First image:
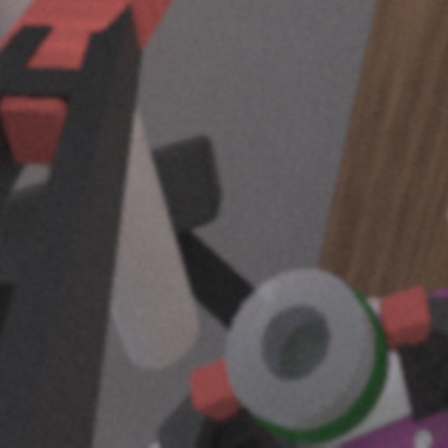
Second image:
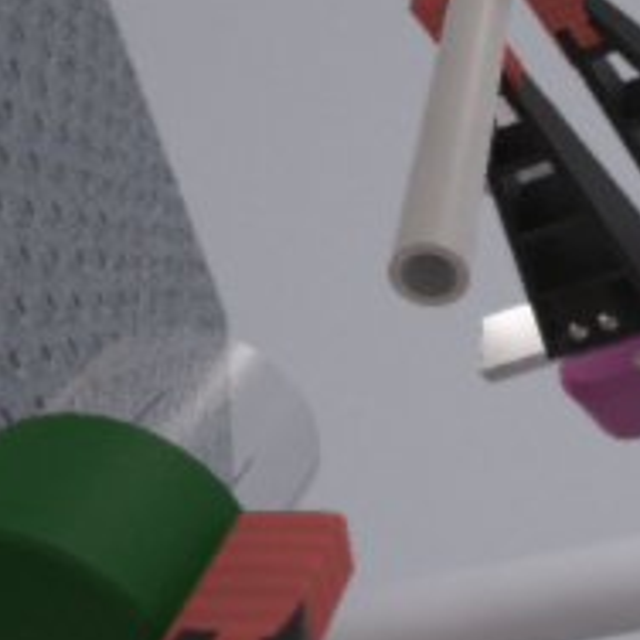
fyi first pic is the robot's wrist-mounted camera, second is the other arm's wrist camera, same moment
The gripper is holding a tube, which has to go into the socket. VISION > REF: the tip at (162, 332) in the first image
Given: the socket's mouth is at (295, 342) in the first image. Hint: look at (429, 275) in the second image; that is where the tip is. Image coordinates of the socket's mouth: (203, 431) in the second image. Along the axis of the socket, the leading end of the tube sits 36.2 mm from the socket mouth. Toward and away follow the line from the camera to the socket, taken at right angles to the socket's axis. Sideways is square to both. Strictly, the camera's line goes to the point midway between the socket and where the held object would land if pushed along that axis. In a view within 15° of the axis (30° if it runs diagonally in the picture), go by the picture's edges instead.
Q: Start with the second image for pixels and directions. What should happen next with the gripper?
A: Tilt the tube's rear end 14° right and 6° to the far side, pivoting on its tip. Move the tube 10.0 mm left and 10.2 mm to the far side. Then push it straight in.

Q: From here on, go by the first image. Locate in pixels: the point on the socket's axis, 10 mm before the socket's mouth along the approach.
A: (286, 334)

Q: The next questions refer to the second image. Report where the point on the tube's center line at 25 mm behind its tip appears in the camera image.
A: (449, 168)

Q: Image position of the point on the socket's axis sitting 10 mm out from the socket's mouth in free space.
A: (242, 383)

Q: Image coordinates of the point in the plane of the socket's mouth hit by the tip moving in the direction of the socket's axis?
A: (332, 422)

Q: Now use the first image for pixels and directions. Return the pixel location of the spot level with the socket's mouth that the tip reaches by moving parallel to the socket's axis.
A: (215, 362)

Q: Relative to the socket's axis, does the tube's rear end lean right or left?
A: right

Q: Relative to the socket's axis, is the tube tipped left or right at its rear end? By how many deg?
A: 2° right

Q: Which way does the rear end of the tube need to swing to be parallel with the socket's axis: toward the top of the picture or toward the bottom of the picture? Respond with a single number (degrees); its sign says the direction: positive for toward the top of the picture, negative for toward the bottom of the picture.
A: -15

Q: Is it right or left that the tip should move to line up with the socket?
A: right

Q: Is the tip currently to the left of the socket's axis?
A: yes
